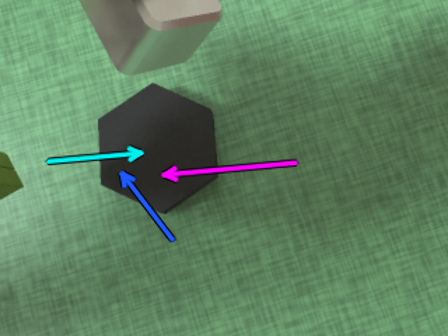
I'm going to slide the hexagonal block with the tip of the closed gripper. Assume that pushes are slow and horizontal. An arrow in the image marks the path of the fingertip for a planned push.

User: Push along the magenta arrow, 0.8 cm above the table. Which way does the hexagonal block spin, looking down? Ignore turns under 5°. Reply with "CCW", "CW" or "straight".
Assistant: CW

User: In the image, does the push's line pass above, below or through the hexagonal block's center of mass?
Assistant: Below it

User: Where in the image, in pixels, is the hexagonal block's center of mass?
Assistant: [159, 148]

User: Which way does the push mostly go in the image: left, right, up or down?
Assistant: left

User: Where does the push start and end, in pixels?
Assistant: From [295, 162] to [164, 174]
